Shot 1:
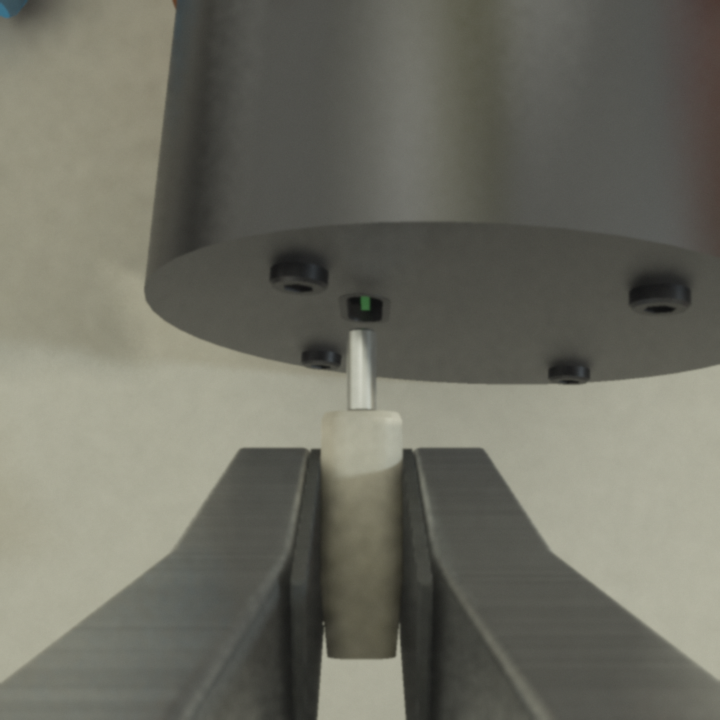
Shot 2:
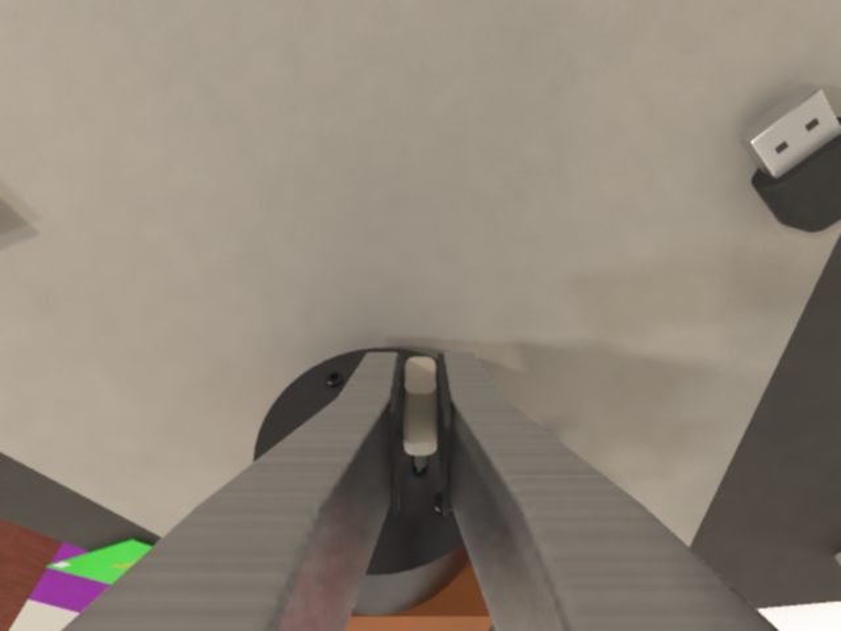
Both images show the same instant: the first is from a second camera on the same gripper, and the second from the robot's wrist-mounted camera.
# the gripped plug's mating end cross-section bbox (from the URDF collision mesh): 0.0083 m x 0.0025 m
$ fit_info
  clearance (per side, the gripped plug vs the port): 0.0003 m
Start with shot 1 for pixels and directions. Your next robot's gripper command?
Swing the gripped plug's rear end 4 degrees left, pivoting on its tip. Then push it straight in.
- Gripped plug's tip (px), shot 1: [361, 338]
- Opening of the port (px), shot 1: [364, 309]
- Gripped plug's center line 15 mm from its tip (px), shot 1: [361, 513]
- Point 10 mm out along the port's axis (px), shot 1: [357, 423]
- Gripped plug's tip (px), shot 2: [420, 451]
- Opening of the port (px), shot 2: [419, 456]
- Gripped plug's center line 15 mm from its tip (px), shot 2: [420, 411]
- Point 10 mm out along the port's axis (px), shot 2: [422, 432]
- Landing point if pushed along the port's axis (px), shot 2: [419, 457]
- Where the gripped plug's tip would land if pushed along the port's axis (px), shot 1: [363, 308]
